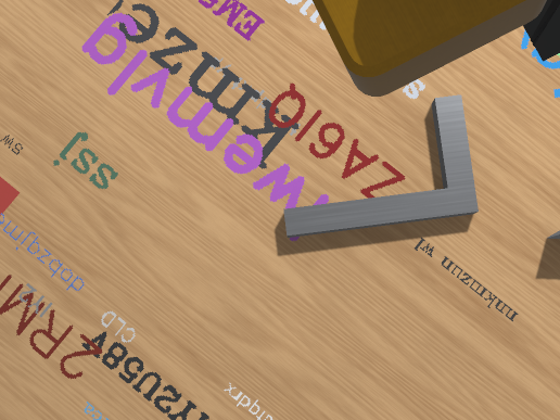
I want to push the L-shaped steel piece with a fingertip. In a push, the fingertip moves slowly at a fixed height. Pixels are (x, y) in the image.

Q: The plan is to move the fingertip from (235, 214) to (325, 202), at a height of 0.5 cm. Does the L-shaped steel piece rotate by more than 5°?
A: No

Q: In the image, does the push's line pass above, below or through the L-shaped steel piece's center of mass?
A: Through it

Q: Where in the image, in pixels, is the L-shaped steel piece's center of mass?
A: (403, 189)
